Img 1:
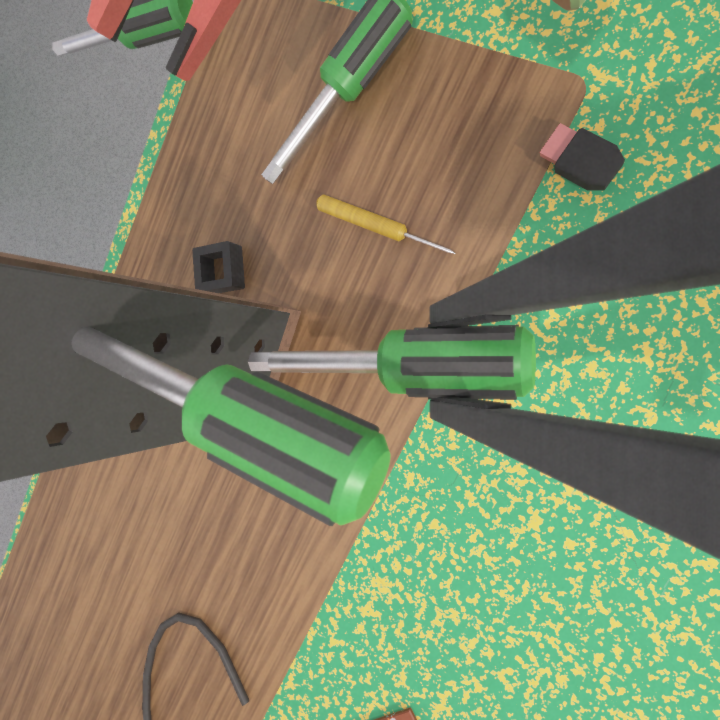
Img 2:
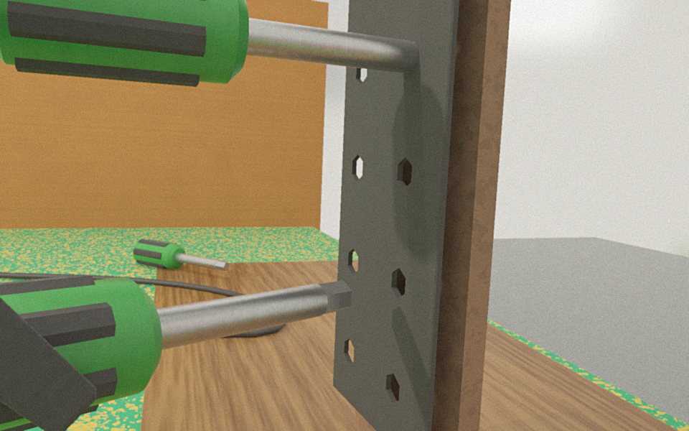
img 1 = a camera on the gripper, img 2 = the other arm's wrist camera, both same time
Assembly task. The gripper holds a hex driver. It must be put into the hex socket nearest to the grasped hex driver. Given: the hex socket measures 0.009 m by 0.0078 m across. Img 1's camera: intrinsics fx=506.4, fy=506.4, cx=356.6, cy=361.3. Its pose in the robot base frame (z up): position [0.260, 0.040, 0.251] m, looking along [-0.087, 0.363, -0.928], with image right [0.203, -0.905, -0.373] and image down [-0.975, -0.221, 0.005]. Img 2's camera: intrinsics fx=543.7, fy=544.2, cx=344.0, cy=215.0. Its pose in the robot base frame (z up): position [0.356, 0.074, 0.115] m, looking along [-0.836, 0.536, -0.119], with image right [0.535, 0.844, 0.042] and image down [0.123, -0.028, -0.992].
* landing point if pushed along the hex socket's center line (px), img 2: (396, 291)
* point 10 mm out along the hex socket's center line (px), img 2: (367, 285)
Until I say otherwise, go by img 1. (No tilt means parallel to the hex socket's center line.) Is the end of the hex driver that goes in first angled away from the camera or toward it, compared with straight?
away
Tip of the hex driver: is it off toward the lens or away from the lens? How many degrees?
Away from the lens, 7°
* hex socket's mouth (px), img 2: (398, 282)
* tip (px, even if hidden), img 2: (343, 295)
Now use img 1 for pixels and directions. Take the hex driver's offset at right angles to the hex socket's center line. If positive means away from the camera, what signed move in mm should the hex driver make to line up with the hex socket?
-2.7 mm
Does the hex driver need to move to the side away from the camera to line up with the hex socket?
No
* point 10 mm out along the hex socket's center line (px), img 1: (236, 354)
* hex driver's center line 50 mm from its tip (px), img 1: (366, 361)
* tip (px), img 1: (253, 361)
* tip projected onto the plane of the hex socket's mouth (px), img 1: (220, 347)
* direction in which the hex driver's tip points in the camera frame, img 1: [-0.92, 0.00, 0.40]
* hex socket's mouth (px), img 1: (217, 345)
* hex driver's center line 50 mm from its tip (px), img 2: (175, 326)
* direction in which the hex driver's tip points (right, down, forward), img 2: [0.70, -0.03, 0.71]
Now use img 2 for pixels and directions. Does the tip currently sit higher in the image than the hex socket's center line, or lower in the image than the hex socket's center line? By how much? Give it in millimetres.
lower, 2.3 mm
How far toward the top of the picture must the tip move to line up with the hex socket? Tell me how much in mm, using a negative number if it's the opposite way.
2.3
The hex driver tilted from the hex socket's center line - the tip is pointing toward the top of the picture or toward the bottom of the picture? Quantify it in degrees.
up, 4°
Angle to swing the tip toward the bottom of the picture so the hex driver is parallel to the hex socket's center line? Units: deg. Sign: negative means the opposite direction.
4
